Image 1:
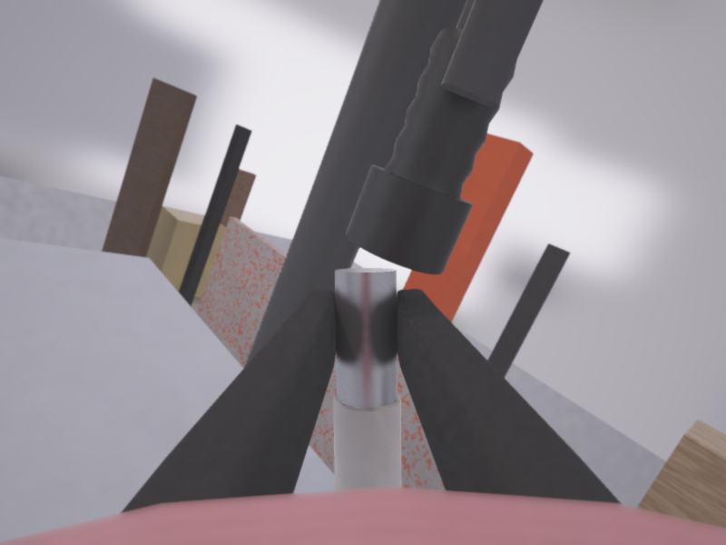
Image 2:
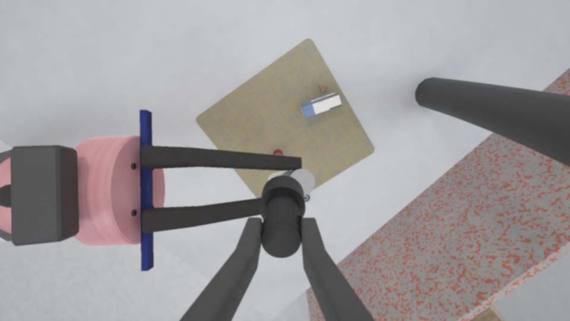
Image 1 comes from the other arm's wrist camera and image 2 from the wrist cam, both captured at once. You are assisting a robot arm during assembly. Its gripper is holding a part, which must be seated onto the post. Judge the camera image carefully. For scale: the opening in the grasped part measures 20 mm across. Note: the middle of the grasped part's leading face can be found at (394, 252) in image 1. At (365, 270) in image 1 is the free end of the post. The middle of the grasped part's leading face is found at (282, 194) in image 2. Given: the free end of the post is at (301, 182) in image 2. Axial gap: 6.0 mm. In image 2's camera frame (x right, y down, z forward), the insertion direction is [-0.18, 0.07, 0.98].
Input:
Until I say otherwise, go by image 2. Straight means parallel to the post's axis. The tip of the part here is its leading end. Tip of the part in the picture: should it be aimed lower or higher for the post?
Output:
lower

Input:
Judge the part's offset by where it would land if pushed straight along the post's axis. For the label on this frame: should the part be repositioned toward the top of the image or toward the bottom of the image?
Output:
Top

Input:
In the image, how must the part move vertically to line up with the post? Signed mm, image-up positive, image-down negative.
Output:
+8.6 mm

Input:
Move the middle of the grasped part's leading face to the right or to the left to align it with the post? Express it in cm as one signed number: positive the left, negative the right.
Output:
-1.50

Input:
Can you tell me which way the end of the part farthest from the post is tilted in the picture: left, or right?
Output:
Left

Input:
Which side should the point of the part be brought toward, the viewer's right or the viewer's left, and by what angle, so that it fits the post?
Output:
The viewer's left, 10°
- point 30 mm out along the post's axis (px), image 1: (364, 173)
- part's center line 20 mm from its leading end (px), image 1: (422, 184)
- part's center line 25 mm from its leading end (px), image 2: (282, 212)
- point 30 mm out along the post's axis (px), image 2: (313, 182)
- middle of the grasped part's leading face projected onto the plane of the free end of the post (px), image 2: (281, 194)
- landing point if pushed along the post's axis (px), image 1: (394, 273)
